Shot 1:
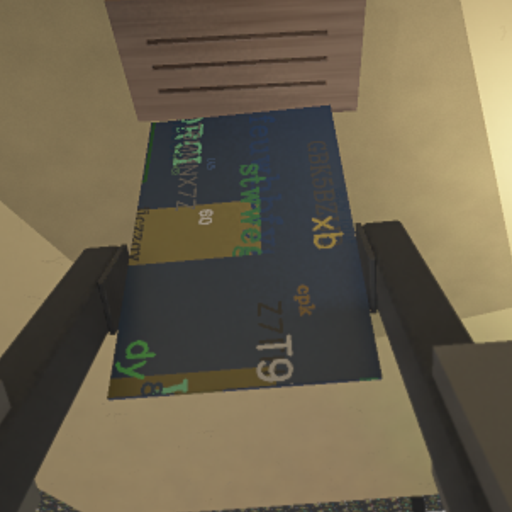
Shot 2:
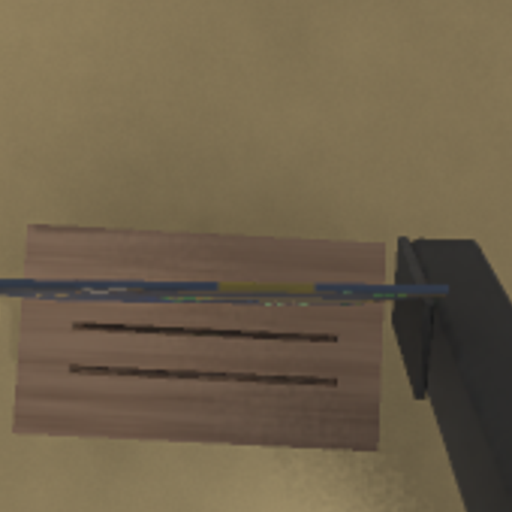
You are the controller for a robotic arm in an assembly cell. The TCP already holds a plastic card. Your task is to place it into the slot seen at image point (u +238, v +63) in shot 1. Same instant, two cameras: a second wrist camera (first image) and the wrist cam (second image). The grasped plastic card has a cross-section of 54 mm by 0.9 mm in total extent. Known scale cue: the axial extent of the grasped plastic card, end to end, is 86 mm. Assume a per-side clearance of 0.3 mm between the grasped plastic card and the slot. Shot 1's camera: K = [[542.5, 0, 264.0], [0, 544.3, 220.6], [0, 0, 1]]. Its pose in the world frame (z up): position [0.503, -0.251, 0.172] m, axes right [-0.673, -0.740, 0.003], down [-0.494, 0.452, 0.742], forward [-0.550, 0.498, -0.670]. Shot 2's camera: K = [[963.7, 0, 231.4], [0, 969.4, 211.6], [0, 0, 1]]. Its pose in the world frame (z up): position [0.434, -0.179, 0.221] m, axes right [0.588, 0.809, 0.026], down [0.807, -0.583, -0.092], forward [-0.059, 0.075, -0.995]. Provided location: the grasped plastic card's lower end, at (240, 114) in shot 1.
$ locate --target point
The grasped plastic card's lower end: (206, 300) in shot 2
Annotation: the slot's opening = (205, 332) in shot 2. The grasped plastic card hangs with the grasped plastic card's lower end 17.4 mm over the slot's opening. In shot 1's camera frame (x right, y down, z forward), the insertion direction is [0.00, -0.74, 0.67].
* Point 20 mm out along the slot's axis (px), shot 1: (236, 101)
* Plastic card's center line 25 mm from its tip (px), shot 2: (201, 298)
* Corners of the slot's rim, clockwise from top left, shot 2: (77, 322), (333, 335), (333, 342), (77, 329)
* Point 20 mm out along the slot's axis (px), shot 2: (205, 336)
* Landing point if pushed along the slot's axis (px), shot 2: (206, 301)
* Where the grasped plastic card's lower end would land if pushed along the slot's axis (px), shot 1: (241, 81)
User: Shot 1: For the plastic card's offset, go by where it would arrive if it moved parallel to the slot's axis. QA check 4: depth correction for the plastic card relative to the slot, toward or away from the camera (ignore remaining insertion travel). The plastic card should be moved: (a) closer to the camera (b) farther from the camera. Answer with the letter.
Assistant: a
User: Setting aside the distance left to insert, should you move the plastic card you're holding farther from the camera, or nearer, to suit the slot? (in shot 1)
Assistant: Nearer
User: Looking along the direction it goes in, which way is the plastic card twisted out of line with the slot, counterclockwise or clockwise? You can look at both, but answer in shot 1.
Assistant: It's twisted 2° counterclockwise out of line.
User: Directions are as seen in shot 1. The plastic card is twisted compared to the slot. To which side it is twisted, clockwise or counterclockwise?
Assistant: Counterclockwise
